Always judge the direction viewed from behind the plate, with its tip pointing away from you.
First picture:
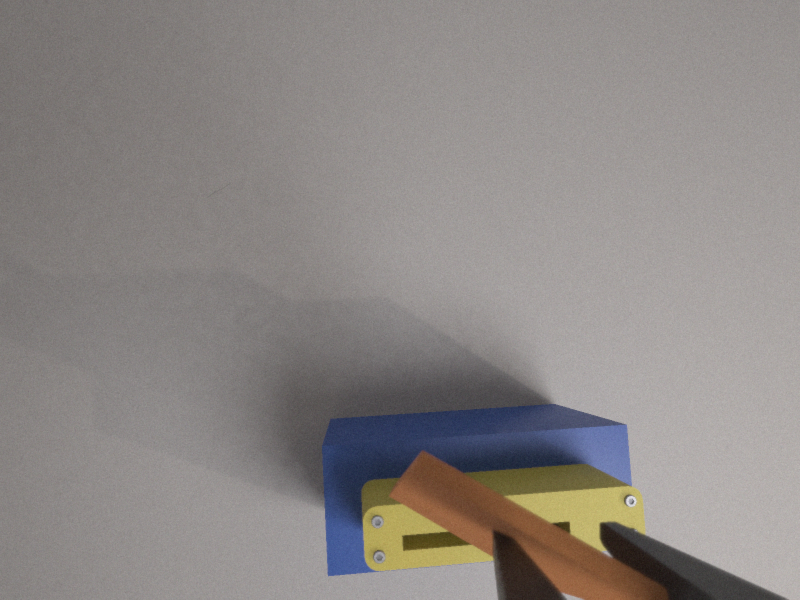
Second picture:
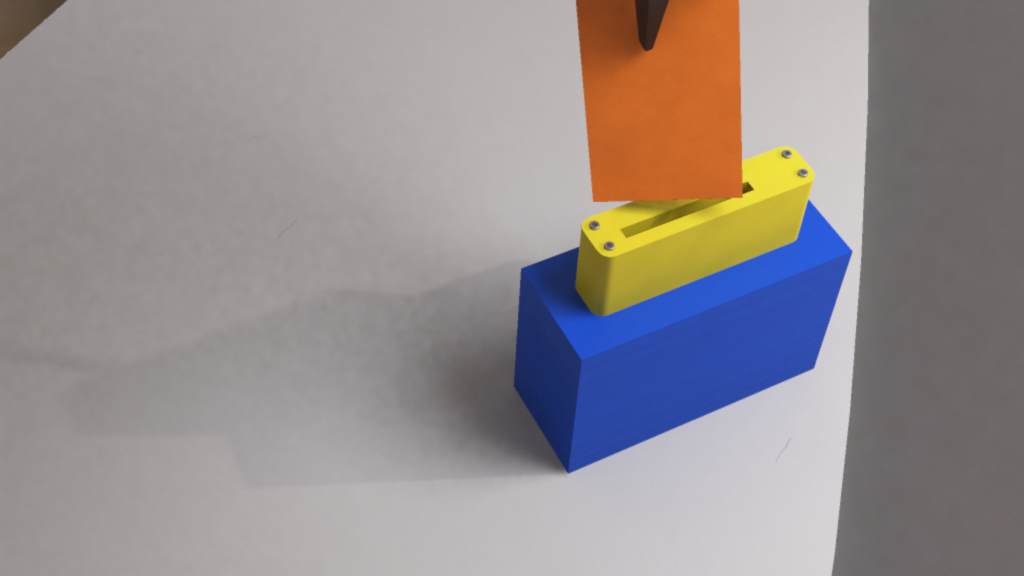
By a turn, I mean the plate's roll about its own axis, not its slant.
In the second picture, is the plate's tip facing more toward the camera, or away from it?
away

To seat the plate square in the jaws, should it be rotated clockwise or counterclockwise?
counterclockwise

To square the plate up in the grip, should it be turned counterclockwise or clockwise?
counterclockwise
